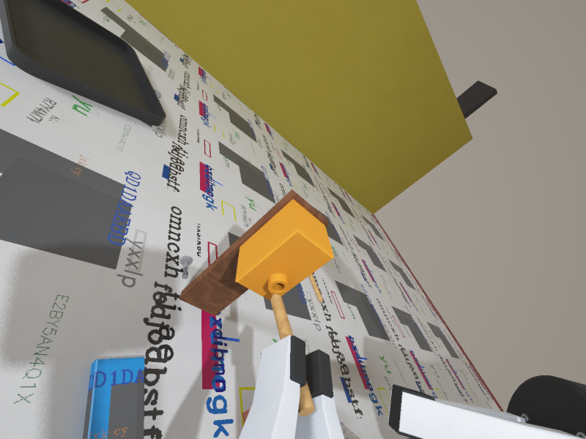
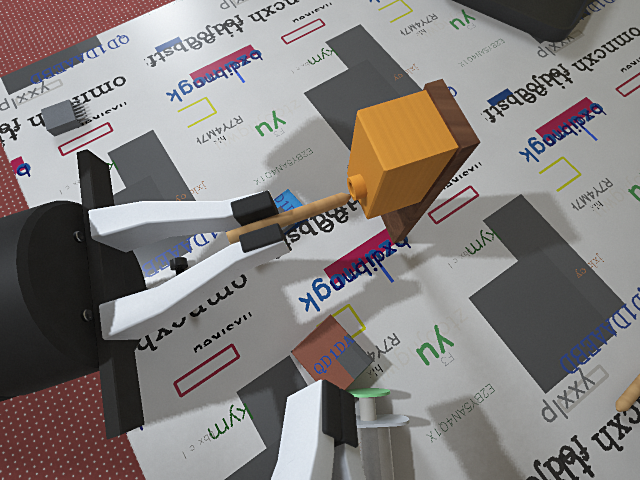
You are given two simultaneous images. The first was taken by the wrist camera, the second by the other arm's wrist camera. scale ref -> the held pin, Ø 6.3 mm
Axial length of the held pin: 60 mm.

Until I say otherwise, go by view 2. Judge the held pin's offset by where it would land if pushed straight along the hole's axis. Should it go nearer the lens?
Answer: Yes
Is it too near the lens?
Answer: No
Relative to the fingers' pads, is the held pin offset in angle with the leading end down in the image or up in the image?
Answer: Up
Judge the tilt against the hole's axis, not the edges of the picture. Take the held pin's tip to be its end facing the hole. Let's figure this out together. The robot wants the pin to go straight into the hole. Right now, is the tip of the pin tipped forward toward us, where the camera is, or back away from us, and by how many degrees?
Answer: Back away from us, 11 degrees.
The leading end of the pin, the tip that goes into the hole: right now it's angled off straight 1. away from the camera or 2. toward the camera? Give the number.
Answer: 1
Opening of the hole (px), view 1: [278, 287]
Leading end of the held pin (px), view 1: [274, 294]
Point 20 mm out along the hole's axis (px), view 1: [279, 319]
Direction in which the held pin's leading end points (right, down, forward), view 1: [-0.26, -0.51, 0.82]
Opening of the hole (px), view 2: [351, 189]
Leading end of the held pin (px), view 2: [349, 196]
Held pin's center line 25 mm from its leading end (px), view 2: [302, 212]
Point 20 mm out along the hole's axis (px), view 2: [311, 202]
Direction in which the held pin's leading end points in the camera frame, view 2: [0.89, -0.34, 0.29]
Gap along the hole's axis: 1 mm
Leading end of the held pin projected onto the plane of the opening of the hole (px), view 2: [351, 195]
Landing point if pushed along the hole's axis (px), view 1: [274, 293]
